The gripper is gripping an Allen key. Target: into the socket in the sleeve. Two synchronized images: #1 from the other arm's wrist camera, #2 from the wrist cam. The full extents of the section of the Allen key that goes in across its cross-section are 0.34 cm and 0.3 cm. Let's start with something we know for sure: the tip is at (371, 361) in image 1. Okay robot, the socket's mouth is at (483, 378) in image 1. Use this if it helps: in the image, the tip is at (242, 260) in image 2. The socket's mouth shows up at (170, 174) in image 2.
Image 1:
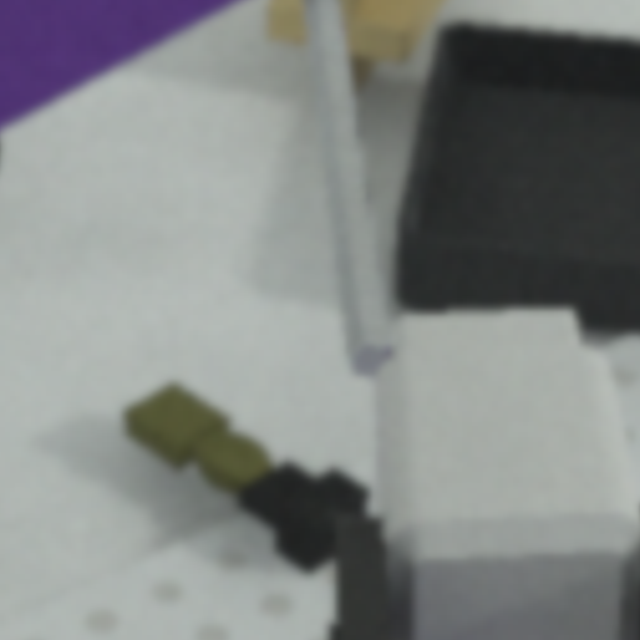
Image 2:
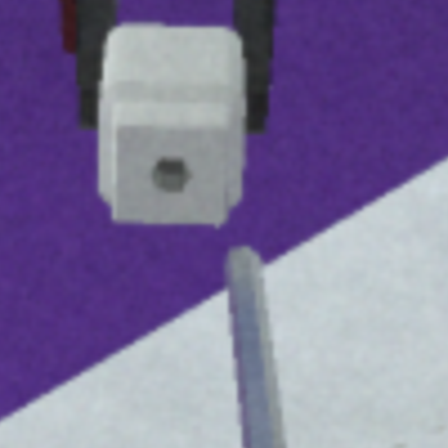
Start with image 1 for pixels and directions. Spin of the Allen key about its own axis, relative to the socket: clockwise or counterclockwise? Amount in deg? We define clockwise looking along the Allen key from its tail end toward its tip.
Unclear from this view: somewhere between 8° counterclockwise and 35° counterclockwise. A closer look or another angle would help.

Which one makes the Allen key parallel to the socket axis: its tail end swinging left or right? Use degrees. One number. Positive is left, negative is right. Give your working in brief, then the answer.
Tip at (371, 361)
50 mm back along its center line: (325, 33)
If it were straight, that would be at (347, 34)
The difference has a component of 21.1 px left
At about 11.31 px/mm, that's 21.1 / 11.31 = 1.9 mm
Its tail end leans asin(1.9 / 50) = 2° that way, so its tip points right
=> -2

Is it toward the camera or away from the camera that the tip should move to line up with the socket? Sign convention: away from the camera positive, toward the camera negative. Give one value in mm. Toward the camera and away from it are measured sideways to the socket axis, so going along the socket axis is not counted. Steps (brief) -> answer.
Image 1: tip at (371, 361), socket at (483, 378)
Image 2: tip at (242, 260), socket at (170, 174)
Let g be the gap along the axis, d the offset away from image 1's camera, and s the offset to the right in image 1
s ≈ -7.3 mm
In image 1 it looks 2.3 mm out along the axis: 0.59 g - 0.81 d - 0.04 s = 2.3
In image 2 it looks 7.8 mm out along the axis: 0.42 g + 0.9 d - 0.07 s = 7.8
Solving: g = 8.9 mm, d = 4.0 mm
=> -4.0

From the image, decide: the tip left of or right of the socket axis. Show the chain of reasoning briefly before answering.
Tip at (371, 361), socket at (483, 378)
Gap along the axis ≈ 8.9 mm
Pushed straight in, it lands at (376, 439)
Its miss has a component of 112.6 px left
Scale that way ≈ 15.38 px/mm
Offset = 112.6 / 15.38 = 7.3 mm
=> left

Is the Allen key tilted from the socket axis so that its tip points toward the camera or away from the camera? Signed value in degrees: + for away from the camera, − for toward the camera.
0
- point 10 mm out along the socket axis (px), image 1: (471, 293)
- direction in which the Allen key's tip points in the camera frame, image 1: [0.00, 0.51, -0.86]
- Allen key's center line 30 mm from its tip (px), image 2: (262, 432)
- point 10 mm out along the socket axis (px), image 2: (169, 220)
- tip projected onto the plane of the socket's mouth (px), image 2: (240, 219)
